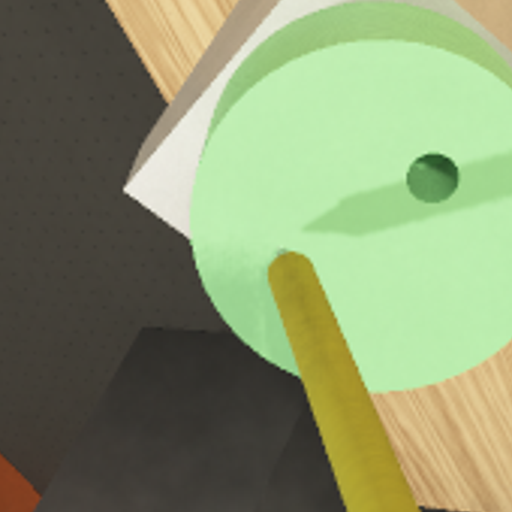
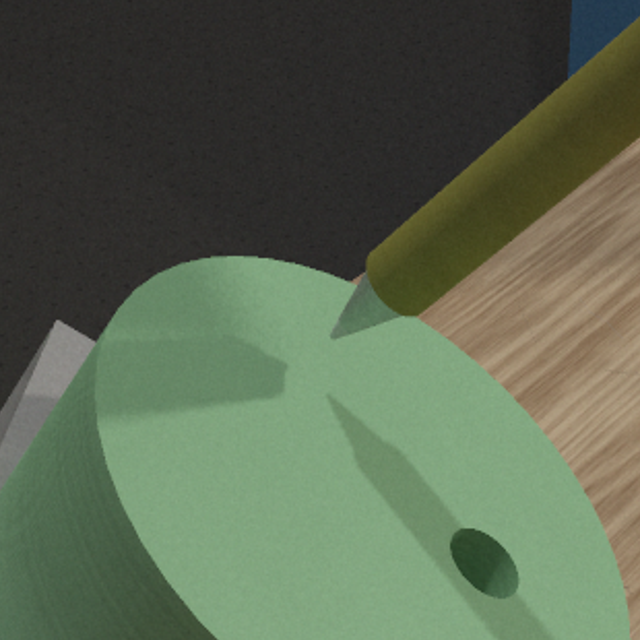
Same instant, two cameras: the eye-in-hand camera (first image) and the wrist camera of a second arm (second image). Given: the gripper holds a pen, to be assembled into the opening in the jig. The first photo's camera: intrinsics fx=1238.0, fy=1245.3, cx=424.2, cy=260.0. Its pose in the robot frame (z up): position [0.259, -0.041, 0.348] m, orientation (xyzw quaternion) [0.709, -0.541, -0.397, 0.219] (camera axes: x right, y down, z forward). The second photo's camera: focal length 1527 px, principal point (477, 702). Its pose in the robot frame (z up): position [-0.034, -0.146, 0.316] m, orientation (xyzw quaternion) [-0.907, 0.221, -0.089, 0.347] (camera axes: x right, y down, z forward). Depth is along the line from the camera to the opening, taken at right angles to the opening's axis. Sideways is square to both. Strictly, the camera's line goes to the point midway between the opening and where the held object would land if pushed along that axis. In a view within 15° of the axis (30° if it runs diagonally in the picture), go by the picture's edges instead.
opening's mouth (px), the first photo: (432, 178)
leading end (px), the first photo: (281, 248)
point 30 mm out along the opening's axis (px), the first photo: (444, 228)
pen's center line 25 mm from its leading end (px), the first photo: (299, 294)
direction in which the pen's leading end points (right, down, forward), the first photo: [-0.25, -0.39, 0.89]
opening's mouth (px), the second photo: (485, 562)
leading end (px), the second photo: (332, 336)
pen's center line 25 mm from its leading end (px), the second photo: (449, 238)
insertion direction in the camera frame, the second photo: [-0.59, 0.51, 0.63]
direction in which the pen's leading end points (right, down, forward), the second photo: [-0.67, 0.35, 0.66]
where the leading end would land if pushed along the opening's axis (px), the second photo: (306, 369)
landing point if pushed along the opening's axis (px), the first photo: (282, 236)
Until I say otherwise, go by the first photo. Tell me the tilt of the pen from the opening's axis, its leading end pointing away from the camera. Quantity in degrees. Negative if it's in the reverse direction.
0
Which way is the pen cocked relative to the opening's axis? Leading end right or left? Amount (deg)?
10° left
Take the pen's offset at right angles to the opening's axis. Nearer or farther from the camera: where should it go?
nearer
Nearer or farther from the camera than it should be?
farther
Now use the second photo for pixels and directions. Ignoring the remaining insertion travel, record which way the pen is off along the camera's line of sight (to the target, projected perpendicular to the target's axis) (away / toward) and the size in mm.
Away, 4.9 mm
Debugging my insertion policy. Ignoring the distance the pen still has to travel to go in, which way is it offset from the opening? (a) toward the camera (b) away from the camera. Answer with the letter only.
b
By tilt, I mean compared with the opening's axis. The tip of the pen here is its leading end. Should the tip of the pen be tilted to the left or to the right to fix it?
The tip should be tilted to the right.
